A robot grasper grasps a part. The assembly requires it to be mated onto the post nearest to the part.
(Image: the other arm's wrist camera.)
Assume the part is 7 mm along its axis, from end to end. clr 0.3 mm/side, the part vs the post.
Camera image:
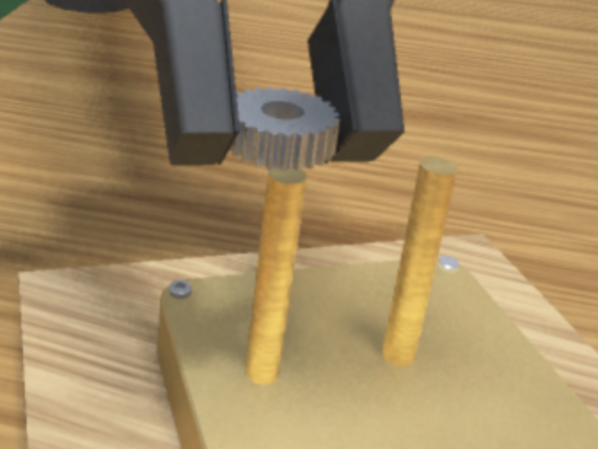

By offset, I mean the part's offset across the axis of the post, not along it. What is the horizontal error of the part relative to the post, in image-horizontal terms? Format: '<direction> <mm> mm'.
left 2 mm

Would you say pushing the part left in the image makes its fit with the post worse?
Yes
